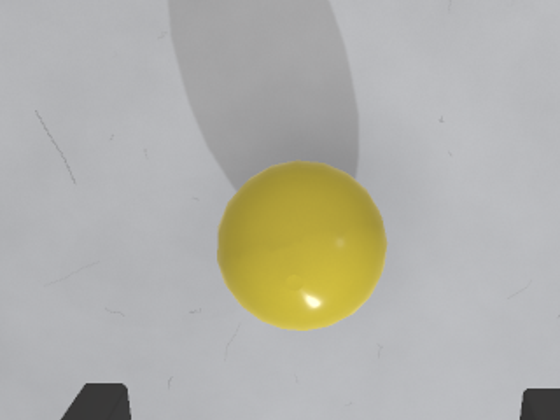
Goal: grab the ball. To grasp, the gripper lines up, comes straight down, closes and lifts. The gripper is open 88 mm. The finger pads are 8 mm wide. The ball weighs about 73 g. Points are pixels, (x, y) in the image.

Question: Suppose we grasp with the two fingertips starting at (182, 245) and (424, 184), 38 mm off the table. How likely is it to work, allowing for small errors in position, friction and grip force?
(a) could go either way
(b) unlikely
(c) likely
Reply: a
